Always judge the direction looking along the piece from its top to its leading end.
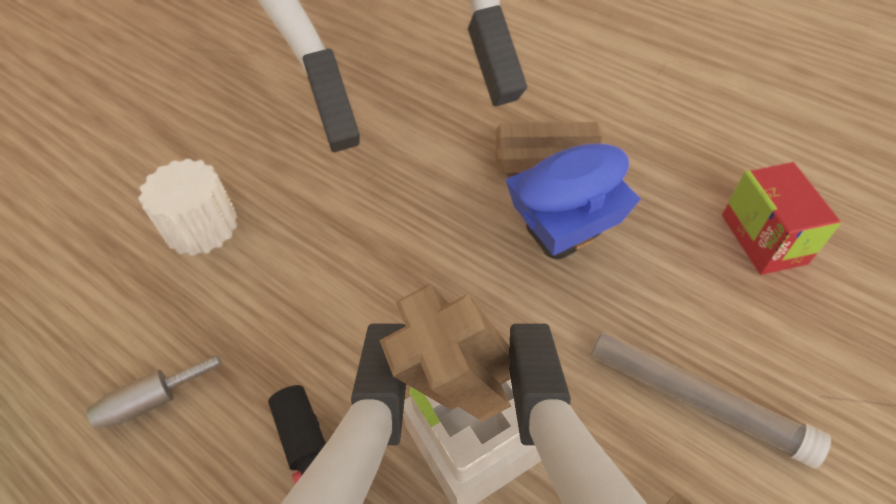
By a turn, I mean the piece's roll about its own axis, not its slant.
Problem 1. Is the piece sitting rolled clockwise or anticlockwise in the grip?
Anticlockwise
